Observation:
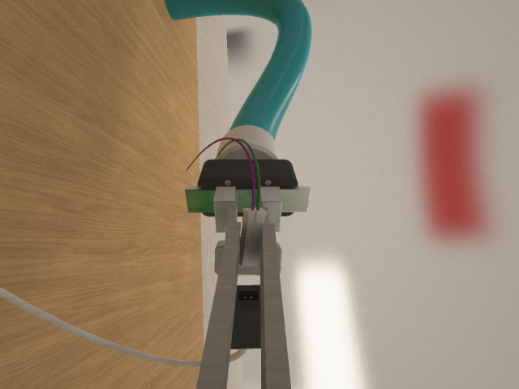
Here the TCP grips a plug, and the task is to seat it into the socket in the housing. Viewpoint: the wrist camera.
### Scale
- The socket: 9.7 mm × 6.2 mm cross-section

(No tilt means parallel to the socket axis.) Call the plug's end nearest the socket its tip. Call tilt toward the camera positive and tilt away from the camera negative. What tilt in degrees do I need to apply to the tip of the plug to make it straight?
-12°
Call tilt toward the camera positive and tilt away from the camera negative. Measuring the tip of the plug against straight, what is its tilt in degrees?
+12°
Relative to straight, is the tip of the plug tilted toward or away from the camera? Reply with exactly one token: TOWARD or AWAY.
TOWARD
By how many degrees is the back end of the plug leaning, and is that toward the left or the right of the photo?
7°, toward the right.
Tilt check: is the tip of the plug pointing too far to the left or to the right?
left
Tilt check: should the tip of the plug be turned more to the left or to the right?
right
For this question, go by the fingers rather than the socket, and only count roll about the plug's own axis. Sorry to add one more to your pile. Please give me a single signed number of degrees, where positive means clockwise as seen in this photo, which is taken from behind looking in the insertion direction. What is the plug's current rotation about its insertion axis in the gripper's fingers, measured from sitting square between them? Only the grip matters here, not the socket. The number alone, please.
-28
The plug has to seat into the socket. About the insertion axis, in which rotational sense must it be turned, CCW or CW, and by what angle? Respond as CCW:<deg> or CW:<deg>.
CW:26
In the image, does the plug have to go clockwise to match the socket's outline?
Yes.
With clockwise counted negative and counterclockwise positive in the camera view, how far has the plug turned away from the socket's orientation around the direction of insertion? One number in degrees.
+26°
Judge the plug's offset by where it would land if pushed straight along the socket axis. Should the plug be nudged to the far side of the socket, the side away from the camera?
No
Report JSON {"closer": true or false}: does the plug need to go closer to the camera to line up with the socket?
{"closer": true}
